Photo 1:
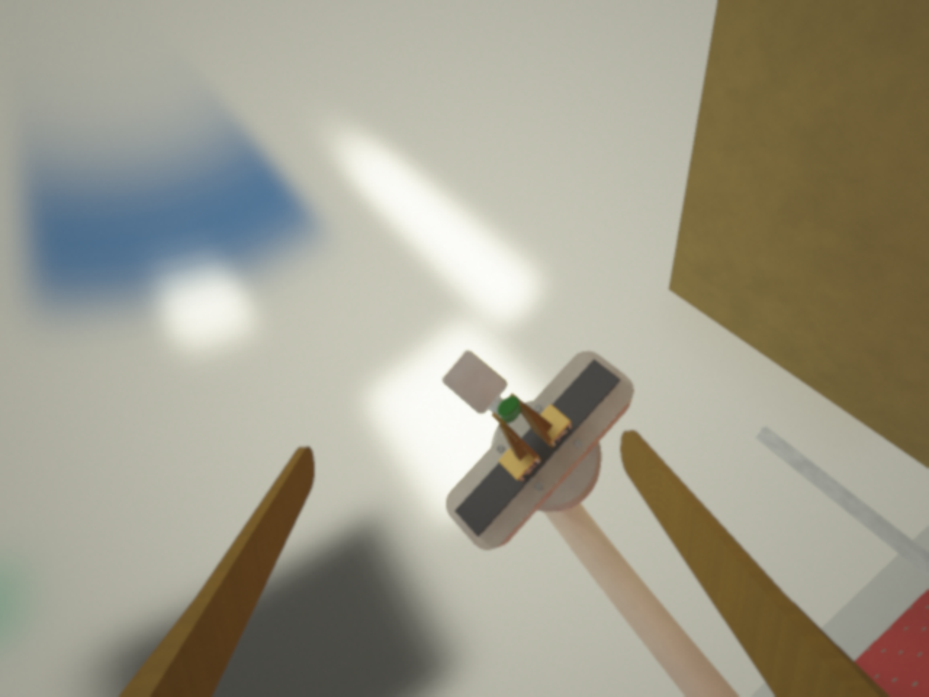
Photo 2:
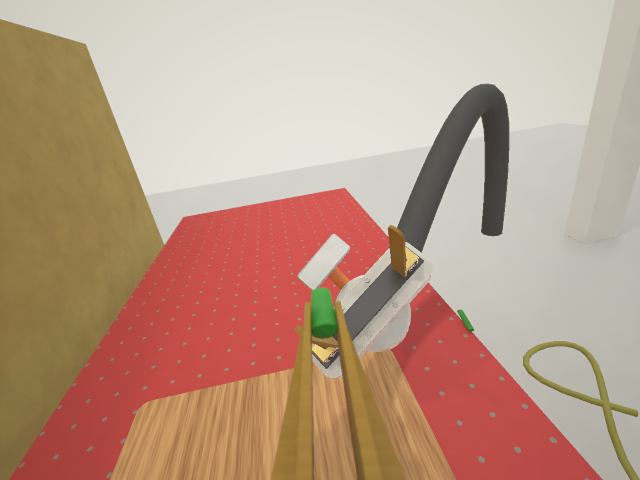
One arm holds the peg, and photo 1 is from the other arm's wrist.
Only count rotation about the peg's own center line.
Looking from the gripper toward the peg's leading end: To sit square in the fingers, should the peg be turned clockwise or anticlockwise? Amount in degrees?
6° clockwise

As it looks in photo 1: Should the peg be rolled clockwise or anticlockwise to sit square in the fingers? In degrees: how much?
6° anticlockwise

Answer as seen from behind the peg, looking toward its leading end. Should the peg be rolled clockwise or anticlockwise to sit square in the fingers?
clockwise
